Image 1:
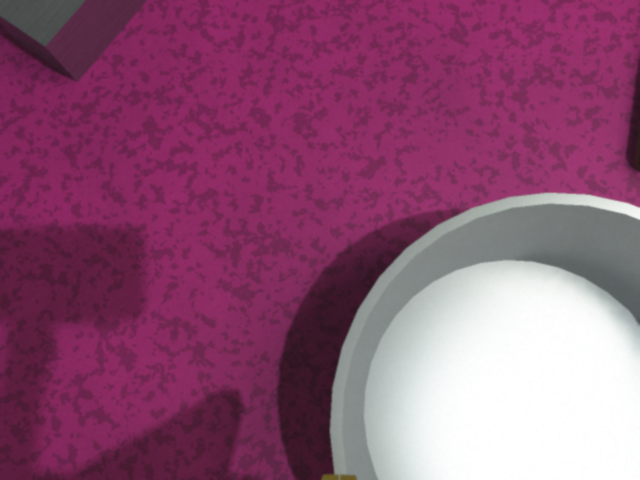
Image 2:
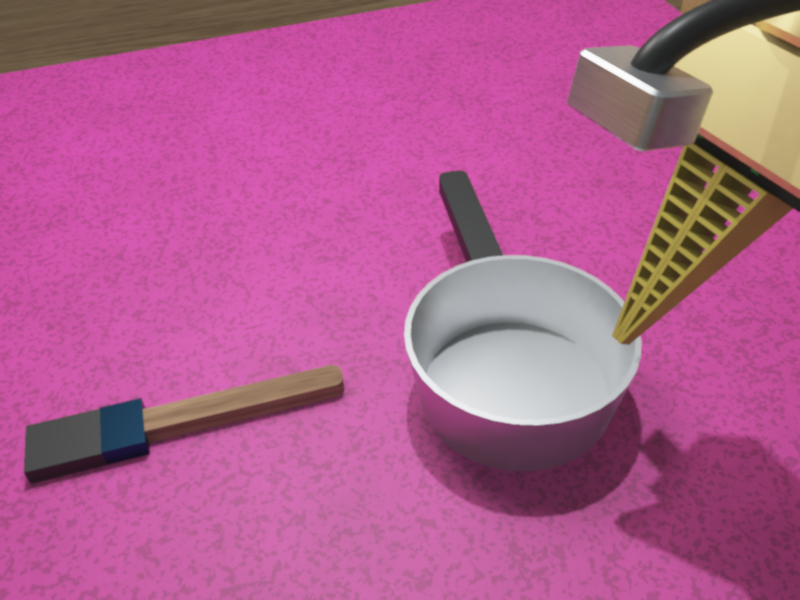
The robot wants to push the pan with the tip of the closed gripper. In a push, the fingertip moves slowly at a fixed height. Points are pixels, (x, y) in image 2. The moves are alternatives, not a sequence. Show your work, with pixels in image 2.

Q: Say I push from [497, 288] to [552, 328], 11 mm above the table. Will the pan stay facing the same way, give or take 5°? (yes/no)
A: Center of mass: [513, 361]
Looking along the push, its line passes 49 mm left of the center of mass.
Pushing on the left turns it clockwise.
Answer: no

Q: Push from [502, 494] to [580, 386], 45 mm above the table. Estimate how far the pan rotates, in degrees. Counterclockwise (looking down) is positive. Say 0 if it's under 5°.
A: Center of mass: [513, 361]
Looking along the push, its line passes 51 mm right of the center of mass.
Pushing on the right turns it counterclockwise.
Answer: 29

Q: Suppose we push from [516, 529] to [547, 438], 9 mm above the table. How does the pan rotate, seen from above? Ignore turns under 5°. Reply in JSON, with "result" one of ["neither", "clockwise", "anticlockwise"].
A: Center of mass: [513, 361]
Looking along the push, its line passes 35 mm right of the center of mass.
Pushing on the right turns it counterclockwise.
Answer: {"result": "anticlockwise"}

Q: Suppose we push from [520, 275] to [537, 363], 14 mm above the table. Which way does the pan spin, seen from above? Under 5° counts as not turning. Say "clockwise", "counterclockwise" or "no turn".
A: Center of mass: [513, 361]
Looking along the push, its line passes 16 mm left of the center of mass.
Pushing on the left turns it clockwise.
Answer: clockwise

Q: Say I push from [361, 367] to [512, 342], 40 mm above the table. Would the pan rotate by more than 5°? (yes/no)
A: Center of mass: [513, 361]
The line of the push goes through the center of mass.
That leaves almost no lever to turn it.
Answer: no
